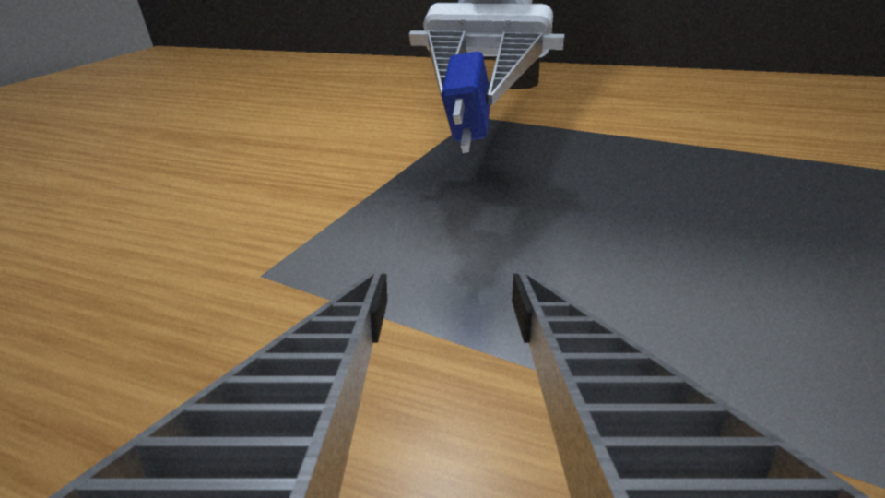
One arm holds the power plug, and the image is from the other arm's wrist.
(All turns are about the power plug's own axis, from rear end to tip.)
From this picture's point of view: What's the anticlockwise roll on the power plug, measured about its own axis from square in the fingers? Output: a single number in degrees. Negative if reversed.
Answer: 9.2

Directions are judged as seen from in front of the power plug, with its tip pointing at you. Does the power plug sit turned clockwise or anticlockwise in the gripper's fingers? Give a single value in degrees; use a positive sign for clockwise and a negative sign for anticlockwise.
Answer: -9.2
